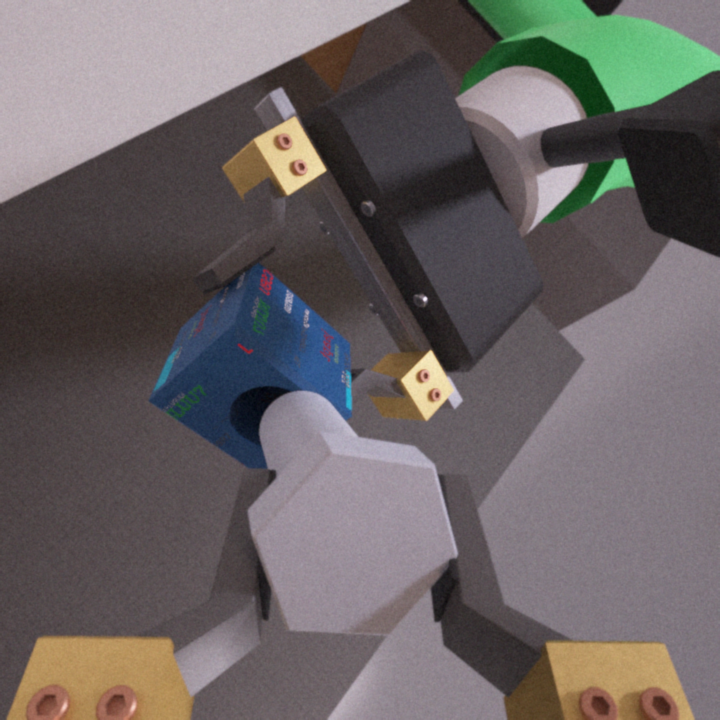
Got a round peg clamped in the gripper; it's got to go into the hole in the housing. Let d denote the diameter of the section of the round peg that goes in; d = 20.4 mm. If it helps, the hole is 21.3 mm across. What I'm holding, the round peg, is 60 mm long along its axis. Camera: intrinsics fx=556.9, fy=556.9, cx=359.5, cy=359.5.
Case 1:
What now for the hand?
Tilt the round peg's tail end 9° to the left and 26° away from the viewer, pivoting on its tip. Move the round peg 7.8 mm to the left and 1.4 mm away from the viewer. Then guide it straight in.
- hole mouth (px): (270, 418)
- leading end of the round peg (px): (300, 430)
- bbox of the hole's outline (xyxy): [229, 386, 311, 448]
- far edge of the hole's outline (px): (267, 448)
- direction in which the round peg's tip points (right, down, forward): [-0.26, -0.18, 0.95]
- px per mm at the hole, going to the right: 3.9
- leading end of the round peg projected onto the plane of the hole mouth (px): (301, 417)
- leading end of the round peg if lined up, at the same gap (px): (268, 431)
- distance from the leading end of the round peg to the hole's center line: 7.9 mm
